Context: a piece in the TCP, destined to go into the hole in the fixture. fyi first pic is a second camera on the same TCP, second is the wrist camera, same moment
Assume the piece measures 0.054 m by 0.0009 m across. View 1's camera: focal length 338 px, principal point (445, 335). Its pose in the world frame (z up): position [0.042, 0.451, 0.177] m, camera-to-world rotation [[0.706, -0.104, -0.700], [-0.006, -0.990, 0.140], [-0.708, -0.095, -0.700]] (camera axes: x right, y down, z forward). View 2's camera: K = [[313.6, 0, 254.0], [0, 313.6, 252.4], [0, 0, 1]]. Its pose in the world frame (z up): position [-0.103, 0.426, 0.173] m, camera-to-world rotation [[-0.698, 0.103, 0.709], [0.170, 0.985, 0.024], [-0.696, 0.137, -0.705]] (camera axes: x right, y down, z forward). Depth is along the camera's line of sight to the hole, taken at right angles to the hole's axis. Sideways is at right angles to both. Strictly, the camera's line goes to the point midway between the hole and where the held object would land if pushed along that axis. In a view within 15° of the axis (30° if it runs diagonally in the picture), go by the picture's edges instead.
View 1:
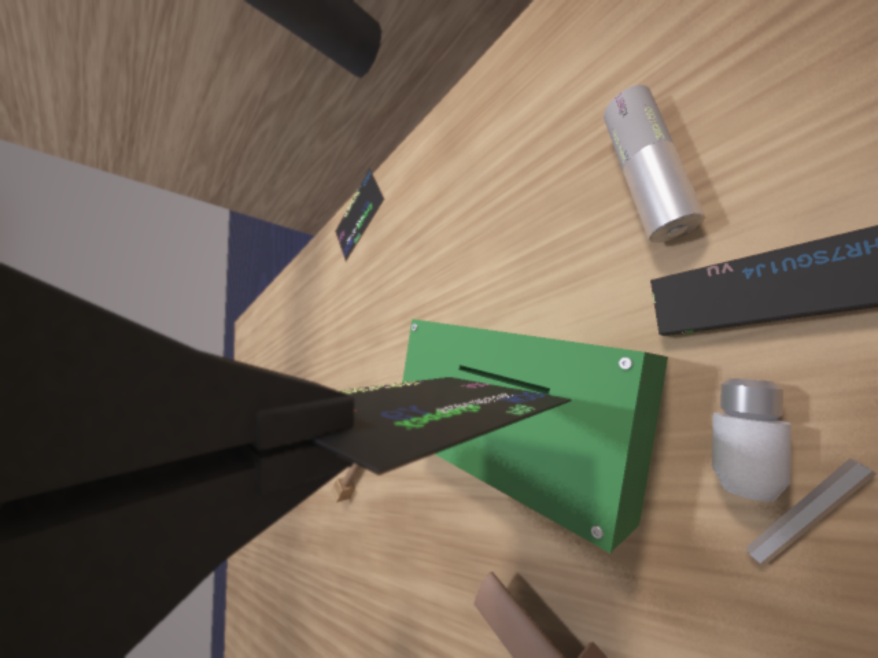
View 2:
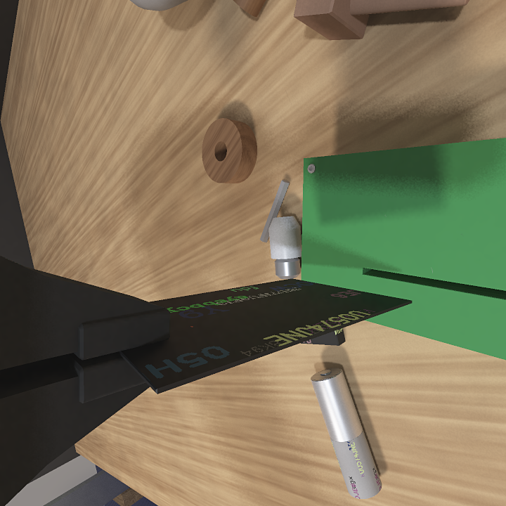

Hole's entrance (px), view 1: (498, 378)
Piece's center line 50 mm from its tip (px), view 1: (415, 404)
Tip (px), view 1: (503, 387)
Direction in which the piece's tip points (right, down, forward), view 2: [0.77, -0.06, 0.63]
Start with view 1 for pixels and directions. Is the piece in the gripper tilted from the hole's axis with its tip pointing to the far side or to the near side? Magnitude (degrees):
Far side, 6°
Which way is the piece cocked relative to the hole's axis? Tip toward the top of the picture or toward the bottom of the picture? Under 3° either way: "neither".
Up
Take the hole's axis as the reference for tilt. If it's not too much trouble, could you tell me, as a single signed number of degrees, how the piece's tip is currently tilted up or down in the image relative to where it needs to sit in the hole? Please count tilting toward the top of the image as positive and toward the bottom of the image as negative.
+5°
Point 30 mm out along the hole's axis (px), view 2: (401, 300)
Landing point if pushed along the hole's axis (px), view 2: (373, 275)
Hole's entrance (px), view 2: (428, 282)
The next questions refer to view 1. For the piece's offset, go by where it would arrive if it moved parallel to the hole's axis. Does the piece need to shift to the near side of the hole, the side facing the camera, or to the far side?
far
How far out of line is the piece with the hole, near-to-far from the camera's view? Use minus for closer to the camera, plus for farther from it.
-22.7 mm
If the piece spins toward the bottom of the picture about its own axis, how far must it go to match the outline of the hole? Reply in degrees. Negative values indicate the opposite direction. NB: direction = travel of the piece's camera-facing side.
4
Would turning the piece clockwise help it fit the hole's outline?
Yes.
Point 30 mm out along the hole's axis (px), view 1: (458, 377)
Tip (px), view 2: (342, 288)
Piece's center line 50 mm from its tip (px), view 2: (239, 311)
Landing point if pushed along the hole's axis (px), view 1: (539, 386)
